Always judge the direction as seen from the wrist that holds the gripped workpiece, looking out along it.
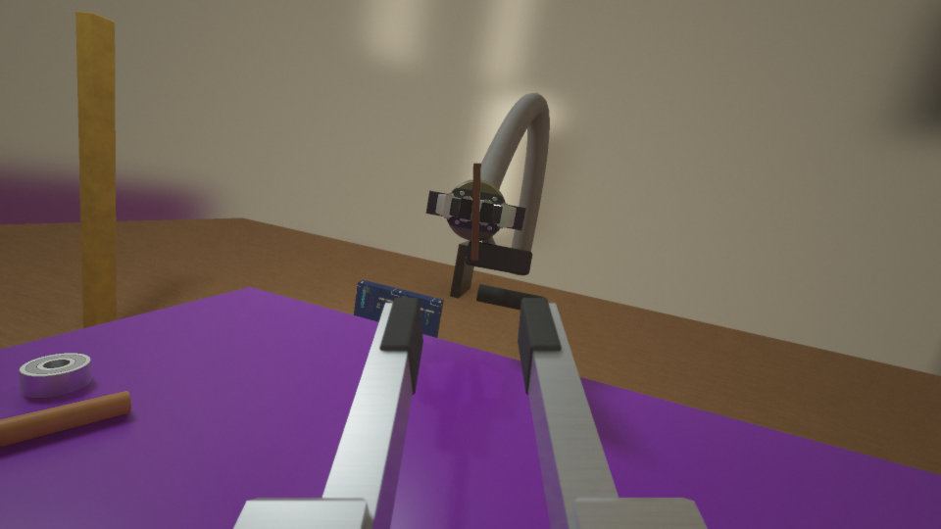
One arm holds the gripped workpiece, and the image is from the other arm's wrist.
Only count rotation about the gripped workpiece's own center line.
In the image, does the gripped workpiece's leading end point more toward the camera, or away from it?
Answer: Toward
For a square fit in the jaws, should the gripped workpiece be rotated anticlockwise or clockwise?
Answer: Anticlockwise
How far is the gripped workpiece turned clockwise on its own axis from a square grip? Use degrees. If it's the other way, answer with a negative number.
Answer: +9
